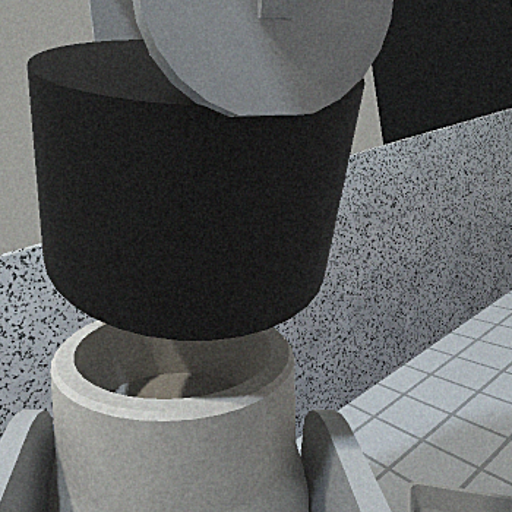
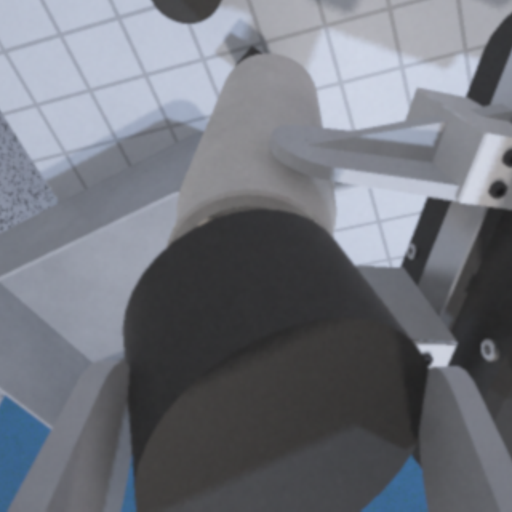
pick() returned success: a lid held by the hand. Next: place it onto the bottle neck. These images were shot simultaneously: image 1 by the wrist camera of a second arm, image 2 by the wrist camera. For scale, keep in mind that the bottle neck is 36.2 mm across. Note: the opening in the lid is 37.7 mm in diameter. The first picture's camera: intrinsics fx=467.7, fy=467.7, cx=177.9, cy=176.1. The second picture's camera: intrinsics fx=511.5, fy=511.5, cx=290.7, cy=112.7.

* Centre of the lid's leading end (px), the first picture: (184, 243)
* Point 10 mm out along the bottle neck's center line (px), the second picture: (247, 301)
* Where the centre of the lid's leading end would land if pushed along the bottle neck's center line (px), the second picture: (250, 258)
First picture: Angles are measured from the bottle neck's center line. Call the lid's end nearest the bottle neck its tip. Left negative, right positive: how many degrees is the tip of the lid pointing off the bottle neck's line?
-4.4°
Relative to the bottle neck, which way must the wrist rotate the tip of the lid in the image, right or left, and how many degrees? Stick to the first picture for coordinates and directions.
Right, 4.4 degrees
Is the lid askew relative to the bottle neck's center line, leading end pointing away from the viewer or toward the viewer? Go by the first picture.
Away
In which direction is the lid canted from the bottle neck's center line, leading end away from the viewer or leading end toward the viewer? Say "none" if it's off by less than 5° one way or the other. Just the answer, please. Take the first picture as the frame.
Away
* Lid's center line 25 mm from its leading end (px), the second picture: (292, 434)
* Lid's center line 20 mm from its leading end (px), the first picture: (192, 116)
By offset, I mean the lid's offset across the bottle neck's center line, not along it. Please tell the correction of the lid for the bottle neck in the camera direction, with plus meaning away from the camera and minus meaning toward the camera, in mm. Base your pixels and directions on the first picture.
-1 mm
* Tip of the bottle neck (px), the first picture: (172, 345)
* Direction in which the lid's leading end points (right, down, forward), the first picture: [-0.05, 0.91, 0.41]
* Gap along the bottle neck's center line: 15 mm
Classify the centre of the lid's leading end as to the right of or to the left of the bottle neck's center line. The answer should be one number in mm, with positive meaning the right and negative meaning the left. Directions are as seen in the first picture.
2
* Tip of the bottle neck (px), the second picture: (251, 268)
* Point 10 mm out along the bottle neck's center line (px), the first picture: (170, 281)
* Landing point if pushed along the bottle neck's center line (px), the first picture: (187, 342)
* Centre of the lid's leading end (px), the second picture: (243, 311)
